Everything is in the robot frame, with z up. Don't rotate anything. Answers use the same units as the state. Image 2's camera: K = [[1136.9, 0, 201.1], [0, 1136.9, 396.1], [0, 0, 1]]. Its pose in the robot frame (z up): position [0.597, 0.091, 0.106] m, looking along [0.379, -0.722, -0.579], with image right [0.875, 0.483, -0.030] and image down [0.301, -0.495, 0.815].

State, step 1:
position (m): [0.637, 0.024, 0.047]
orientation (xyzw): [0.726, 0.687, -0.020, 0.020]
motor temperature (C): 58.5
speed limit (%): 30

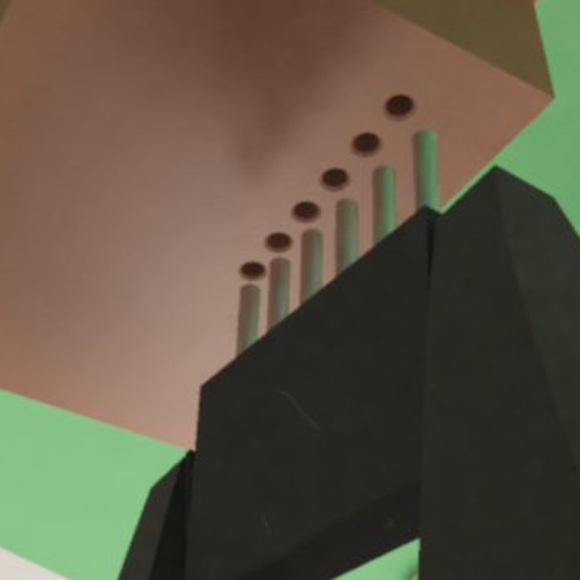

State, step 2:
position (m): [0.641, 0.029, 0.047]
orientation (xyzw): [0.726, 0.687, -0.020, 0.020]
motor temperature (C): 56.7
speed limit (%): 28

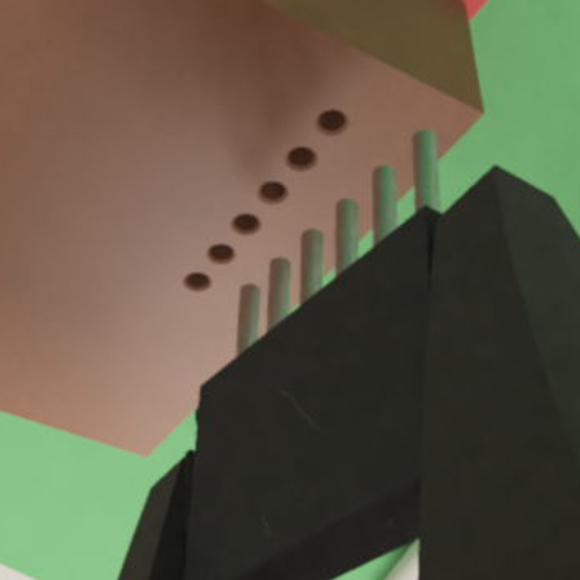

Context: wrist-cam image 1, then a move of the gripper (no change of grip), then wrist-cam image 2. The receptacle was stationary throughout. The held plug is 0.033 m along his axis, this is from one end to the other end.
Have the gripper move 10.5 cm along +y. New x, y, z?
[0.641, 0.134, 0.047]
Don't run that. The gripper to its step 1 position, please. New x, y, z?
[0.637, 0.024, 0.047]
